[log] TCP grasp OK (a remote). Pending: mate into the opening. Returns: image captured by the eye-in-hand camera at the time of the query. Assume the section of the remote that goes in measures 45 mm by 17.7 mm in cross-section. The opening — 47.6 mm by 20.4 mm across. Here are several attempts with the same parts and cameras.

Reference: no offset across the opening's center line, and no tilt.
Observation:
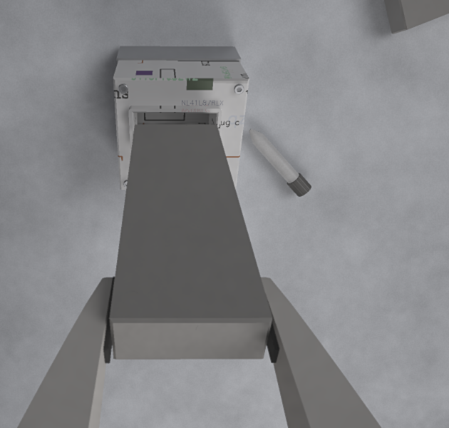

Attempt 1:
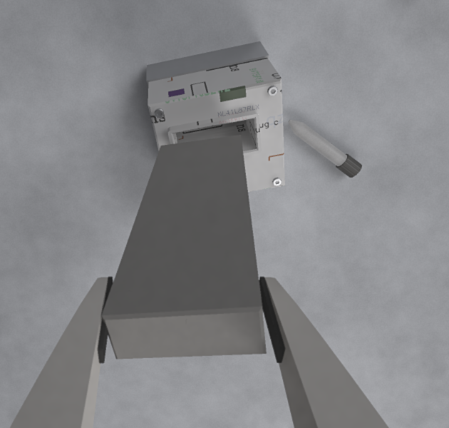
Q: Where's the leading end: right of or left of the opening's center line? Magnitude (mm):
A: left, 9 mm
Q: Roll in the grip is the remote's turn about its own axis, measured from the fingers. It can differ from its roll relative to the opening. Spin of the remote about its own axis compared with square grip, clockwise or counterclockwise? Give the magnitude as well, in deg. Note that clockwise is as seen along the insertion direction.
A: counterclockwise, 11°
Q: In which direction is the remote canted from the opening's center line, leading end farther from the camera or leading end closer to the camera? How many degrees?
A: farther, 9°

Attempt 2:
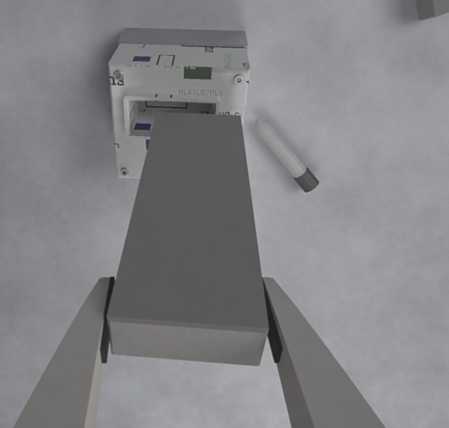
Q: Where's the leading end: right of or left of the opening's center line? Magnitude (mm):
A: right, 15 mm
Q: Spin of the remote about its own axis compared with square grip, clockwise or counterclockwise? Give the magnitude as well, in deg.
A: 0°
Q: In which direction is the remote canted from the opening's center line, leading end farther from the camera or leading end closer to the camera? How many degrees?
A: 0°

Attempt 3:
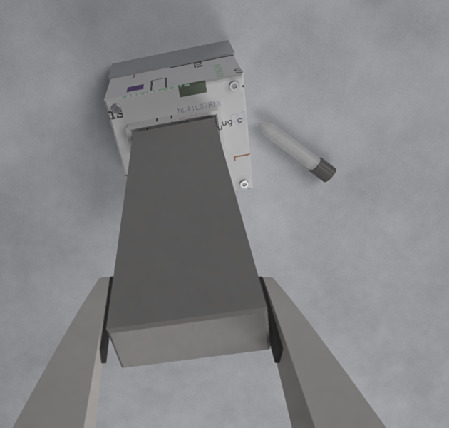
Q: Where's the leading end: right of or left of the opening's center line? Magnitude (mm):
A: 0 mm
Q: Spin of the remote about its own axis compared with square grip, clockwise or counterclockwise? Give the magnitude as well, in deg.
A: counterclockwise, 11°
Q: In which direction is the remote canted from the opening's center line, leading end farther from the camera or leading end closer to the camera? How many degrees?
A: 0°

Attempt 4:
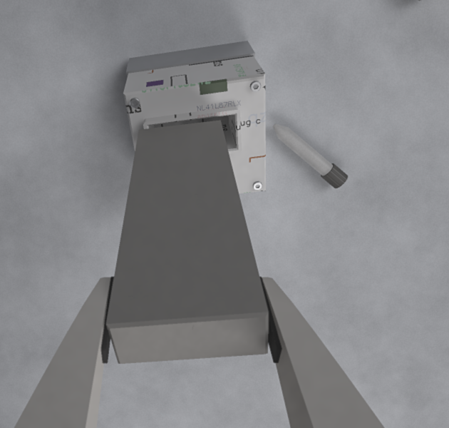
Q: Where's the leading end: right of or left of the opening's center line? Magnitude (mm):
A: left, 7 mm
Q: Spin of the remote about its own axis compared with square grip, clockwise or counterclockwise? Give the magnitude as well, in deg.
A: counterclockwise, 8°
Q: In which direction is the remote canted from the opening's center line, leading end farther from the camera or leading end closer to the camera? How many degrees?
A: 0°

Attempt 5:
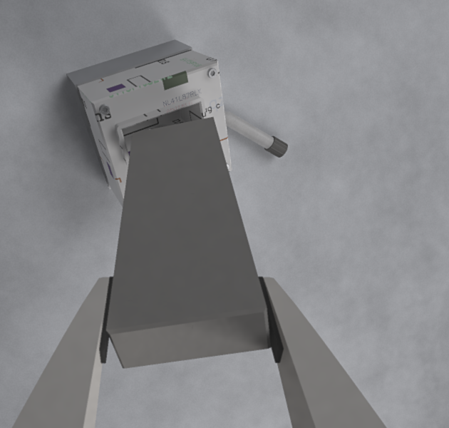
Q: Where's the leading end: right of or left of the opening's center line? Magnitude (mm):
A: right, 3 mm
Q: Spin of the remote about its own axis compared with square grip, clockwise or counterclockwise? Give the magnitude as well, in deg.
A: counterclockwise, 12°
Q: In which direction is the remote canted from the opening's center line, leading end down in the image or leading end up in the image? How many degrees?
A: up, 4°

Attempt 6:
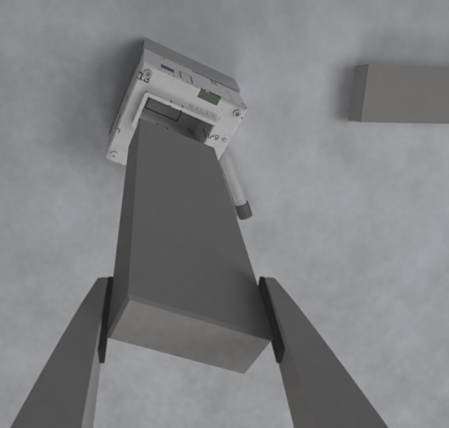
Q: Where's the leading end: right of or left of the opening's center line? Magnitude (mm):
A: left, 3 mm
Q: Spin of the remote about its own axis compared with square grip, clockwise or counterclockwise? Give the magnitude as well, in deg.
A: clockwise, 23°
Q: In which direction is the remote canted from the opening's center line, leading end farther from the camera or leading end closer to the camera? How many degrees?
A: farther, 1°

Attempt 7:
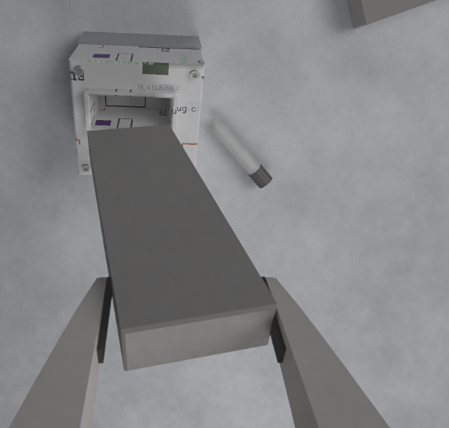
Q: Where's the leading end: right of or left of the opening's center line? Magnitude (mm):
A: right, 1 mm
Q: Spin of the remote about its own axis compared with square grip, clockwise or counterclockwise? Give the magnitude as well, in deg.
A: 0°
